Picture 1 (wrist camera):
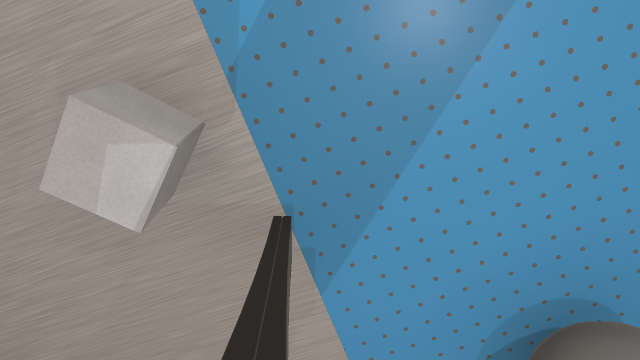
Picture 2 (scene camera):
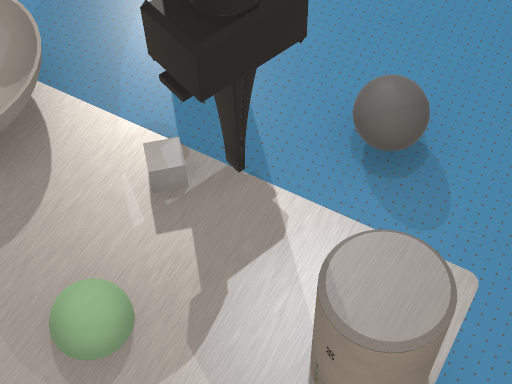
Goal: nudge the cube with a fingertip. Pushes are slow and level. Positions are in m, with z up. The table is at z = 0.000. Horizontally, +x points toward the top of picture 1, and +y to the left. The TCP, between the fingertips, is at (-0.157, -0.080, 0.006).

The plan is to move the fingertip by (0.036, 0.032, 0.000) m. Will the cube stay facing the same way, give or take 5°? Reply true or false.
false

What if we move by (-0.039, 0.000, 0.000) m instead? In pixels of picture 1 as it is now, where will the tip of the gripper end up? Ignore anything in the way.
(286, 332)
